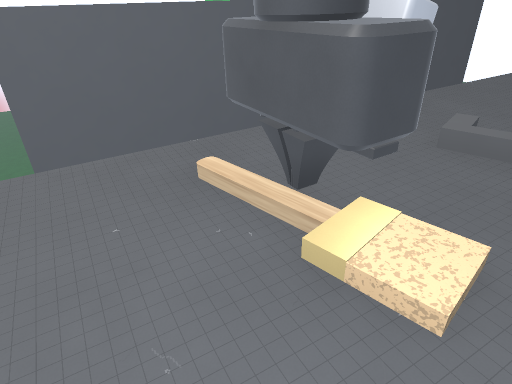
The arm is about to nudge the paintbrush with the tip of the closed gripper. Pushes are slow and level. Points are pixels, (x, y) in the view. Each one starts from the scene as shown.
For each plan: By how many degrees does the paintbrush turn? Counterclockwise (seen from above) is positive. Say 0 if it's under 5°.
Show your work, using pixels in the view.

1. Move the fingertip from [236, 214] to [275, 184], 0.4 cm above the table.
Center of mass: [331, 224]
Looking along the push, its line passes 5.5 cm left of the center of mass.
Pushing on the left turns it clockwise.
Answer: -20

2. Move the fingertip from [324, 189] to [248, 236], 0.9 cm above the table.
Center of mass: [331, 224]
Looking along the push, its line passes 2.5 cm right of the center of mass.
Pushing on the right turns it counterclockwise.
Answer: 39

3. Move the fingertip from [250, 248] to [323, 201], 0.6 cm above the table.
Center of mass: [331, 224]
Looking along the push, its line passes 1.9 cm left of the center of mass.
Pushing on the left turns it clockwise.
Answer: -25

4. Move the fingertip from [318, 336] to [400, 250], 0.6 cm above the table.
Center of mass: [331, 224]
Looking along the push, its line passes 3.9 cm right of the center of mass.
Pushing on the right turns it counterclockwise.
Answer: 20

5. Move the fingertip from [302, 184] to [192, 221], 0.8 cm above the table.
Center of mass: [331, 224]
Looking along the push, its line passes 4.6 cm right of the center of mass.
Pushing on the right turns it counterclockwise.
Answer: 37
